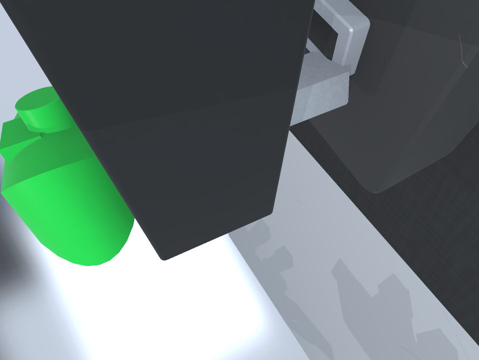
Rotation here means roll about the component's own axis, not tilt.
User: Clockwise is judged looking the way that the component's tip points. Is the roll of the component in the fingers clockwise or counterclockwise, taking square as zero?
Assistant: counterclockwise

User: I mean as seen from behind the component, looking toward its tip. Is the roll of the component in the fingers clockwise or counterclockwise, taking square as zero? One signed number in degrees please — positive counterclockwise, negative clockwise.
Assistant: 22
